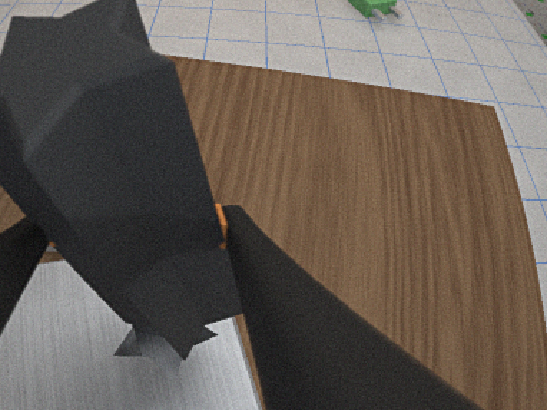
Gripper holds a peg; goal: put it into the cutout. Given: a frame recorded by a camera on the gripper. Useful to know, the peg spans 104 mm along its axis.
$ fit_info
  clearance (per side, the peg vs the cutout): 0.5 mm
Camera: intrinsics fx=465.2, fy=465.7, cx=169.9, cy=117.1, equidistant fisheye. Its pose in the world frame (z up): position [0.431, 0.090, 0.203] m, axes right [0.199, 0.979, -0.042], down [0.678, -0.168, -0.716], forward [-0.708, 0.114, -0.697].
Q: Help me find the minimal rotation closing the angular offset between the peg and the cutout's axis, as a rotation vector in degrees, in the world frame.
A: [-11, 0, 0]
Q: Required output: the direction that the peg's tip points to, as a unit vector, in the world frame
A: [0.00, 0.19, -0.98]
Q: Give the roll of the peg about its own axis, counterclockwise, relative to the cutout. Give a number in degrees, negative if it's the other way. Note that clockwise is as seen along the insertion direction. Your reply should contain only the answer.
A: -11
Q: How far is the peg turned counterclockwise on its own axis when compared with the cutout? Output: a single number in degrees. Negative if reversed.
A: -11
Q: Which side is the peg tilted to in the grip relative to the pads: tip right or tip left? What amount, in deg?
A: Right, 13 degrees
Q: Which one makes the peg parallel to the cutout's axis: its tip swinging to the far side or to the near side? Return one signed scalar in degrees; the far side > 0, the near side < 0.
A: -1
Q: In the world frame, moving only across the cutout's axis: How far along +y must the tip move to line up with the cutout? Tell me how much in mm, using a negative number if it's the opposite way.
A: -8.4
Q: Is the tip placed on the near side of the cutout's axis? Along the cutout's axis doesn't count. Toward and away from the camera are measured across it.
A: Yes
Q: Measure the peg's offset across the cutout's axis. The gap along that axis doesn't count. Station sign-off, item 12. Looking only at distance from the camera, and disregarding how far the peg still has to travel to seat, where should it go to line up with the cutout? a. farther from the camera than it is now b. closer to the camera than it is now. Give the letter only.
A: a
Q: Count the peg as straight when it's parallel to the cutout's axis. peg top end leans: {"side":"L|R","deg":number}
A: {"side":"L","deg":11}
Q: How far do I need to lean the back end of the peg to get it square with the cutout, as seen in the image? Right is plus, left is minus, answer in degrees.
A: 11°
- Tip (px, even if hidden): [184, 302]
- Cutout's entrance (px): [162, 330]
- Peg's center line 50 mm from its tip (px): [142, 228]
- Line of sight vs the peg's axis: 24 degrees
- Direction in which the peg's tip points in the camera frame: [0.22, 0.67, 0.70]
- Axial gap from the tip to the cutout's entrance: 31.1 mm
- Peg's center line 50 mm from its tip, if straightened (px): [180, 219]
